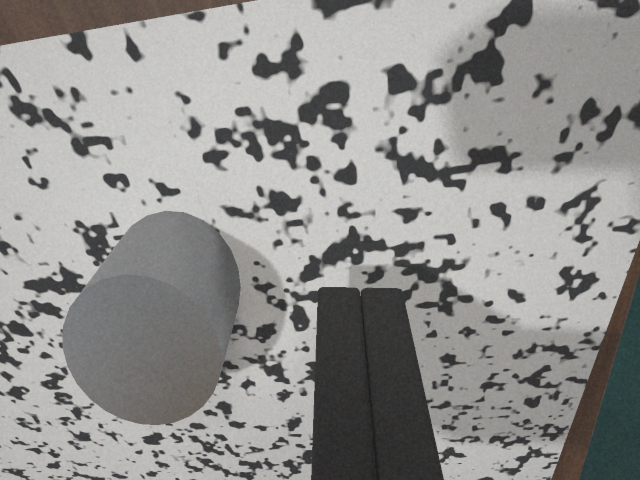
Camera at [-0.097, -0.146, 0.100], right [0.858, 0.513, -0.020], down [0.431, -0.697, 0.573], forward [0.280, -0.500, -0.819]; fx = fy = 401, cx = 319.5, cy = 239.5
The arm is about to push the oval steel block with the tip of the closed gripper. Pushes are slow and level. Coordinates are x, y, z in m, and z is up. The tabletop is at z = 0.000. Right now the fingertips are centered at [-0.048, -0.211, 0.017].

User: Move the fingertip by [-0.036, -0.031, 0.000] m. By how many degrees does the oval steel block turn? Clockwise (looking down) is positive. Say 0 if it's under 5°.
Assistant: 0

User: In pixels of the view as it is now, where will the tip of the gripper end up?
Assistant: [200, 321]

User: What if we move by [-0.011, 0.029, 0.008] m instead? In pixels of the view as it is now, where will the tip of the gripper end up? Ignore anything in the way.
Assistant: [393, 232]
